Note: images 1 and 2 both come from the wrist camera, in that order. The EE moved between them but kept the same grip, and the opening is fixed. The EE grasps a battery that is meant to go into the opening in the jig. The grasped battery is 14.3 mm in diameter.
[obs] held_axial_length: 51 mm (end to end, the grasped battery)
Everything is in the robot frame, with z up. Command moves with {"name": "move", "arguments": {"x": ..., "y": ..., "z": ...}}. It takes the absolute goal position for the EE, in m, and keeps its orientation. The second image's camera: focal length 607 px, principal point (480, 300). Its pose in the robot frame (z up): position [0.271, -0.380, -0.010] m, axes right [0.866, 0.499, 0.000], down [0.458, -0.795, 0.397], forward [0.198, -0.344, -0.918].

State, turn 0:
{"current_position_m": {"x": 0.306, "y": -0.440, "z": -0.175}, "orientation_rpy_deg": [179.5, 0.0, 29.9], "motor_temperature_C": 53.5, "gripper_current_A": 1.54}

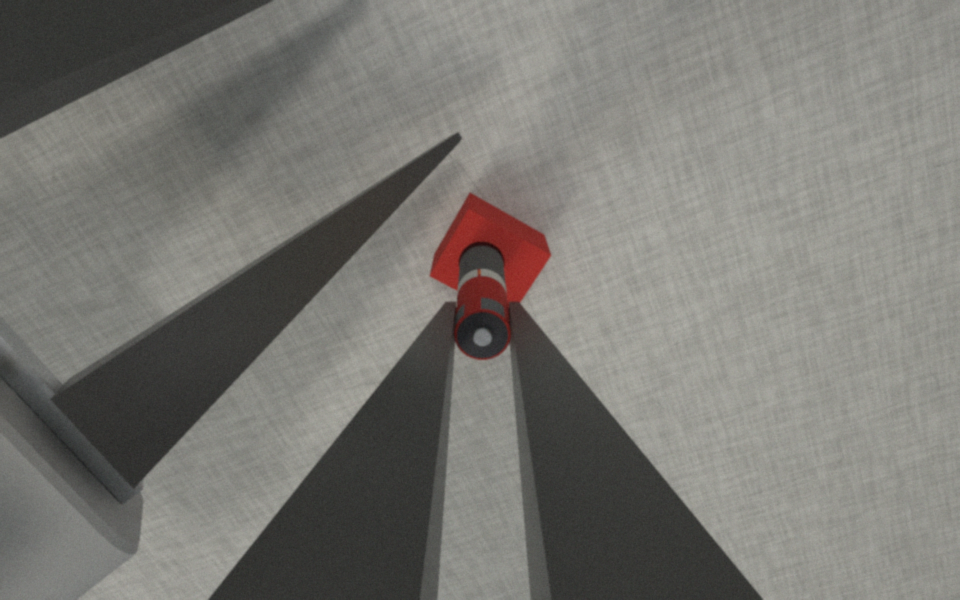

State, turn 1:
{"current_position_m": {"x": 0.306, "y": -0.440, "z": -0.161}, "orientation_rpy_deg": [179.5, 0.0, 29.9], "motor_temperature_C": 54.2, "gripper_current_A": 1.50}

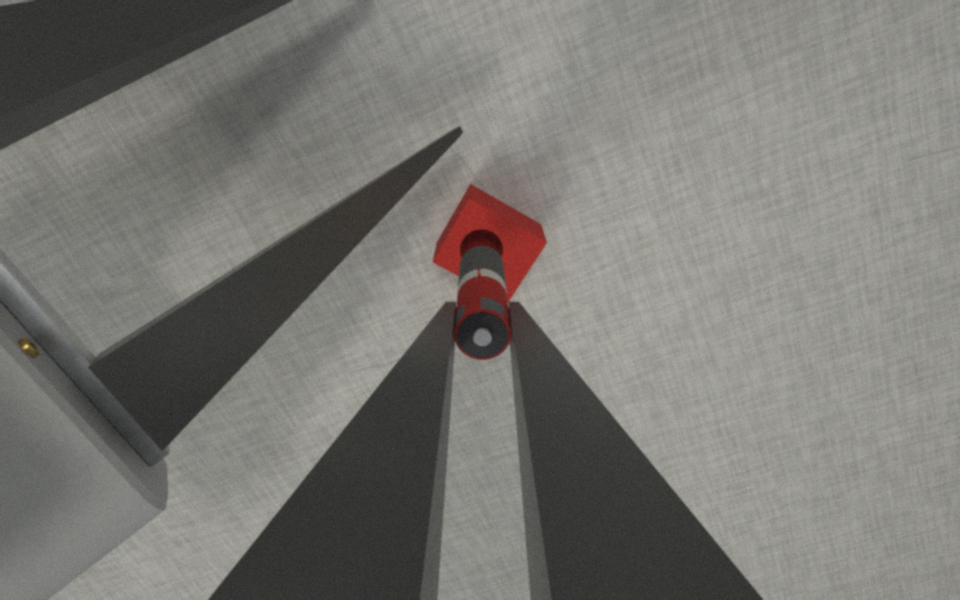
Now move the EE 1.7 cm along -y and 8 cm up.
{"name": "move", "arguments": {"x": 0.306, "y": -0.457, "z": -0.081}}
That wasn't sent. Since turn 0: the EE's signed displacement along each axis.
{"x": 0.000, "y": 0.000, "z": 0.014}
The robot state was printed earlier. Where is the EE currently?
{"x": 0.306, "y": -0.440, "z": -0.161}
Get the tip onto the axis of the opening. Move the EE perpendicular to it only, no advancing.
{"name": "move", "arguments": {"x": 0.306, "y": -0.440, "z": -0.161}}
